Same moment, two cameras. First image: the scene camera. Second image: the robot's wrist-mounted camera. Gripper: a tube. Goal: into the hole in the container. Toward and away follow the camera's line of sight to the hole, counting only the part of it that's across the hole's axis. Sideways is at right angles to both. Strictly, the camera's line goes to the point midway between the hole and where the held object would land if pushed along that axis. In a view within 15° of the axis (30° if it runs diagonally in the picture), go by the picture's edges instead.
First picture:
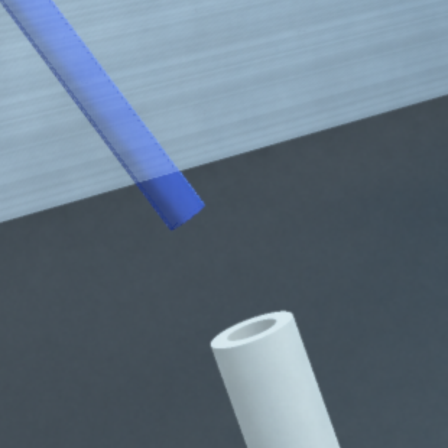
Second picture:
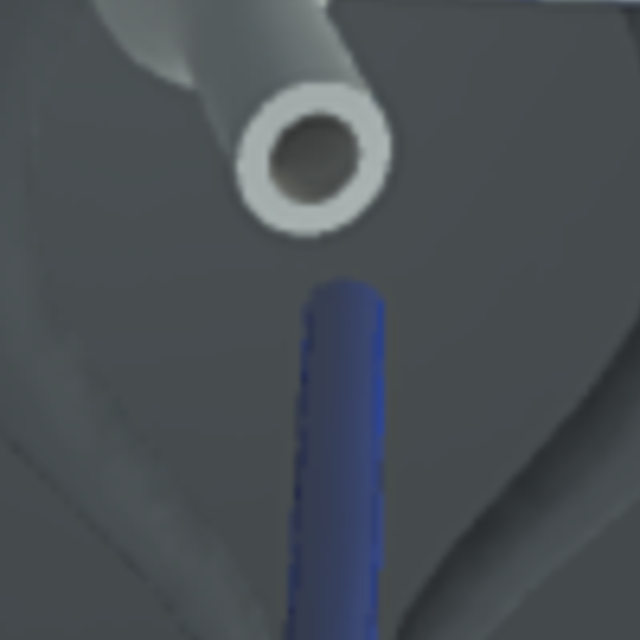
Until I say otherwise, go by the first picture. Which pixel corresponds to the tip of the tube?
(187, 217)
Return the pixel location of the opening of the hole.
(251, 329)
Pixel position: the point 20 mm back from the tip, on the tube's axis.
(125, 133)
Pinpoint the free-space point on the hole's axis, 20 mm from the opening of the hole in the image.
(217, 233)
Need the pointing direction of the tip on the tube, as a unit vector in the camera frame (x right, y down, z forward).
[0.59, 0.80, 0.03]
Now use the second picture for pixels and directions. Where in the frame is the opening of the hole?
(314, 159)
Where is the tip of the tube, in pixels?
(344, 313)
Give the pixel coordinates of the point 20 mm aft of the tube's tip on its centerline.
(339, 450)
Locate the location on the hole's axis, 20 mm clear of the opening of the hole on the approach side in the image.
(362, 255)
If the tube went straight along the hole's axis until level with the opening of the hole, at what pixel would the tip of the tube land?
(286, 190)
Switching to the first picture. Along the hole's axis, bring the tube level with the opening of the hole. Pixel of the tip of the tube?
(230, 338)
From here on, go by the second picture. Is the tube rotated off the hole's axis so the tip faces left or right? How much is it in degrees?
17° right
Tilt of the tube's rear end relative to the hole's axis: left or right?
left
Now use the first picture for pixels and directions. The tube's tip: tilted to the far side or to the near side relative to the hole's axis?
near side
